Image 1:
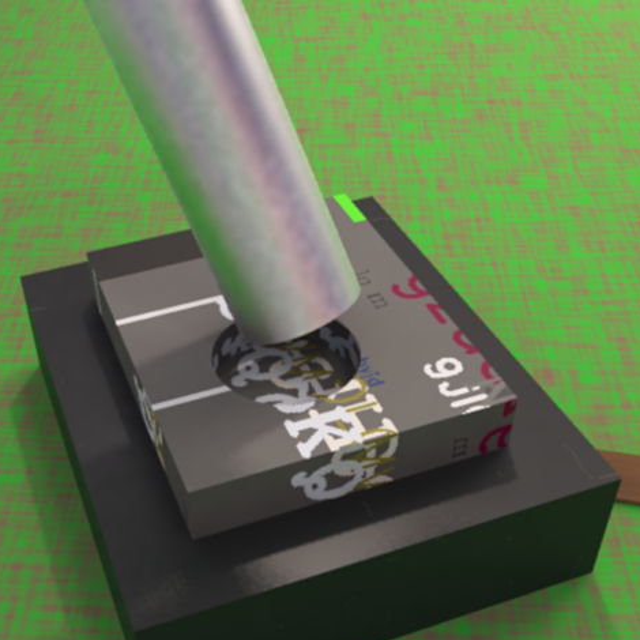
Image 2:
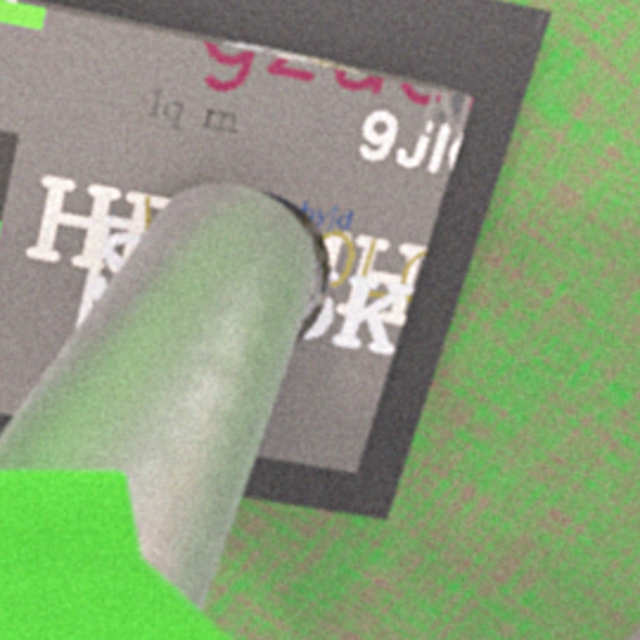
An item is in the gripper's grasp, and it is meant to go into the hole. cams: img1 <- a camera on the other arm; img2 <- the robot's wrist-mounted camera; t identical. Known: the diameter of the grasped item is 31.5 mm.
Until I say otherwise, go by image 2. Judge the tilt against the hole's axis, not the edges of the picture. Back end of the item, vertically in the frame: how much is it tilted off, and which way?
10°, down
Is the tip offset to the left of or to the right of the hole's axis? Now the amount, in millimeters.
3.7 mm left
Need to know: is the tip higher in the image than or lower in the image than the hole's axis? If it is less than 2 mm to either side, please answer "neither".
higher
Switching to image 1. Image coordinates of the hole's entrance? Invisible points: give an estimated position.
(286,354)
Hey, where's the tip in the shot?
(300,311)
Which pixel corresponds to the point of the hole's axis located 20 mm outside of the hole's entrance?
(285,288)
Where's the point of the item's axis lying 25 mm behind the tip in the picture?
(260,220)
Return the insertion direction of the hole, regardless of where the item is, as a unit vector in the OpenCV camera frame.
[0.05, 0.75, 0.66]
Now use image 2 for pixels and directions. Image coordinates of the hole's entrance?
(238,280)
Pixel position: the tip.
(229,261)
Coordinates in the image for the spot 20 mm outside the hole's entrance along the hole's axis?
(264,320)
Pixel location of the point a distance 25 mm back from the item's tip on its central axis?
(193,331)
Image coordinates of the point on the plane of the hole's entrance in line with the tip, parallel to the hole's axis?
(220,247)
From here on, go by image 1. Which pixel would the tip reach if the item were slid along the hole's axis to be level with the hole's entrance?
(300,336)
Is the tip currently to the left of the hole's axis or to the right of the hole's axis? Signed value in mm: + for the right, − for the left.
3.6
